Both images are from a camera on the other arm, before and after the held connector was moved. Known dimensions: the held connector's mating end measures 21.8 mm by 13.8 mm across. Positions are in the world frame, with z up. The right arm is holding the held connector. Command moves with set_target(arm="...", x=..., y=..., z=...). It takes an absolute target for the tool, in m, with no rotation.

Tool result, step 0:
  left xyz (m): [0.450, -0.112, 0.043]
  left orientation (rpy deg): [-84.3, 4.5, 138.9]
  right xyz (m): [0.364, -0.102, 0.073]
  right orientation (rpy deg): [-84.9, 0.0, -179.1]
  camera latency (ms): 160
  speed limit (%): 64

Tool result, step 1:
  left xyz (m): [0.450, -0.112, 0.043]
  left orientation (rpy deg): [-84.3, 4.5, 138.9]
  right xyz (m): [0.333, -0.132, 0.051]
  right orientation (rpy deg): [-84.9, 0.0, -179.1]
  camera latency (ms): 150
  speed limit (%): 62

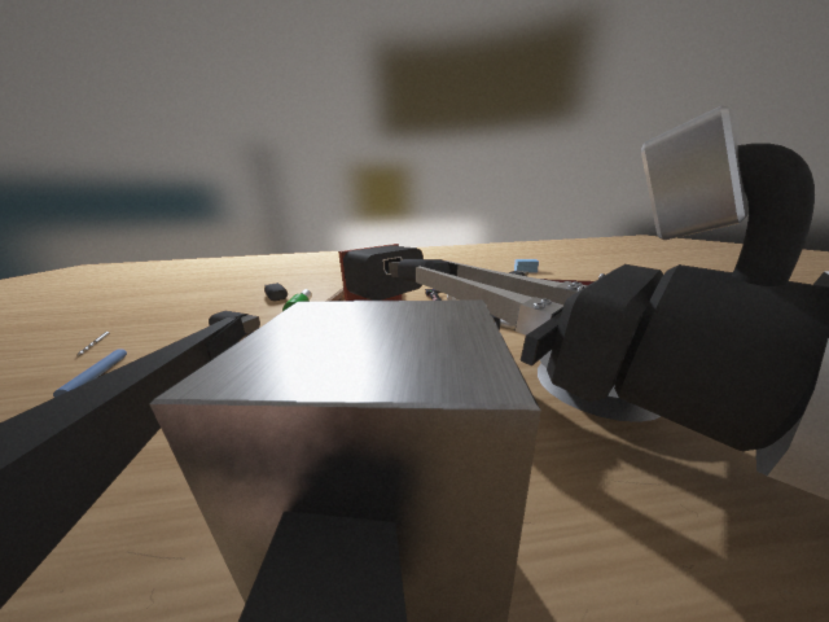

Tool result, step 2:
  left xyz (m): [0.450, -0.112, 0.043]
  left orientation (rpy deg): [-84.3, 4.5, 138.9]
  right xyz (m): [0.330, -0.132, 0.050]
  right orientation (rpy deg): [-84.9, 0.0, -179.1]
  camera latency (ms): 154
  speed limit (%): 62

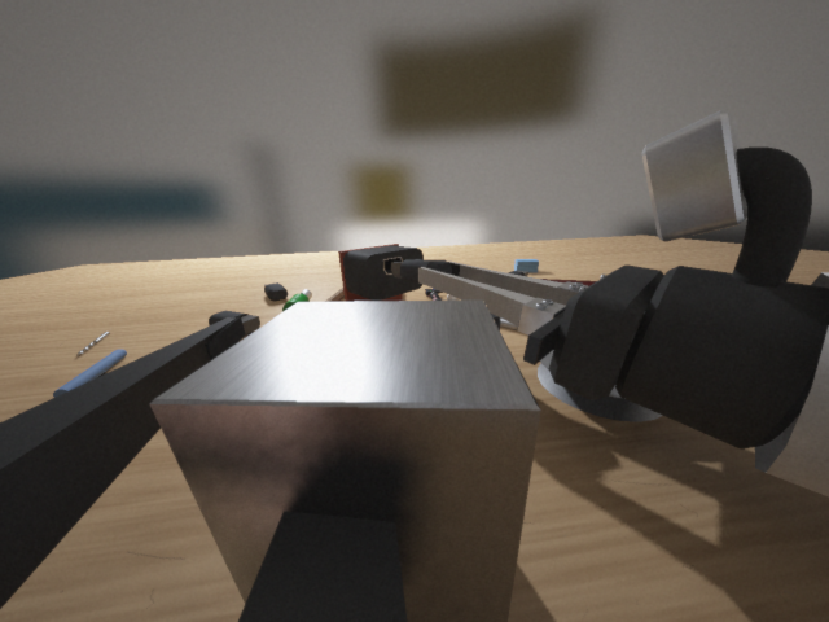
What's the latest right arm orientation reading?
[-84.9, 0.0, -179.1]

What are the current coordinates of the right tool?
[0.330, -0.132, 0.050]

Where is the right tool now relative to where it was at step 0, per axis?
[-0.034, -0.030, -0.023]
